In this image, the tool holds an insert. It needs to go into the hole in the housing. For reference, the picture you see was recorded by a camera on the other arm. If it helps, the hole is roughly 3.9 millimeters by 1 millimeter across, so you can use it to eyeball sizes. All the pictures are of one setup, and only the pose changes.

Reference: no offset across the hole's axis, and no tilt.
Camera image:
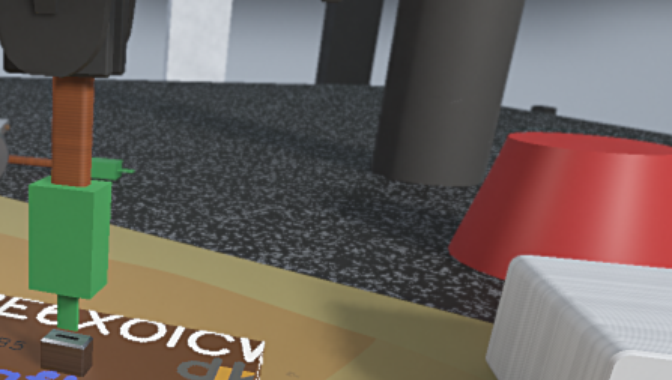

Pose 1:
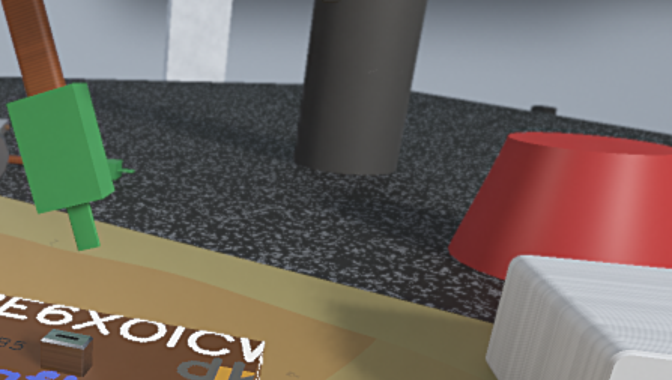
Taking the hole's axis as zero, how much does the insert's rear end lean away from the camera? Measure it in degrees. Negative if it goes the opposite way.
8.5
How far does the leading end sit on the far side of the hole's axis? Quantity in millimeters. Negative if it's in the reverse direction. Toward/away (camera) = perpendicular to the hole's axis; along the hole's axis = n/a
-1.2
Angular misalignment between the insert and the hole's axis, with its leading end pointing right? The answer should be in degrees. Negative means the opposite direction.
16.8
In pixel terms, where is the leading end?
(89, 248)
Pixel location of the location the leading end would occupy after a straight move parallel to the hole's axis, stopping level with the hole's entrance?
(86, 340)

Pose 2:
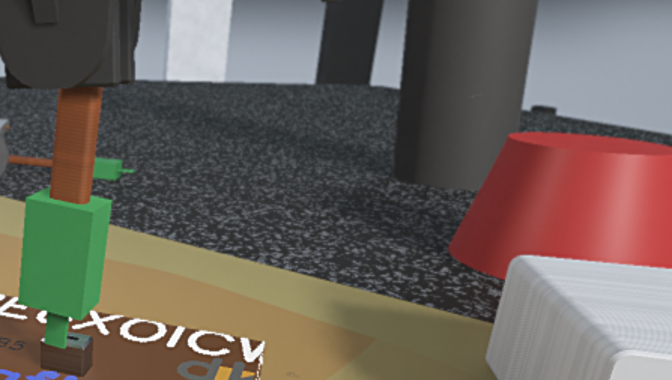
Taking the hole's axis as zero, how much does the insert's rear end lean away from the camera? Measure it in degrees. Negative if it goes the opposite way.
-2.2
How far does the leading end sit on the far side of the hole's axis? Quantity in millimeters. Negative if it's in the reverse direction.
-3.7
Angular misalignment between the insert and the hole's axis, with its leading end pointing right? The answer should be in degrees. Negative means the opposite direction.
-4.2
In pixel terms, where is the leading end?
(55, 345)
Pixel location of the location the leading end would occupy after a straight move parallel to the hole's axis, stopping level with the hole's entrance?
(55, 346)
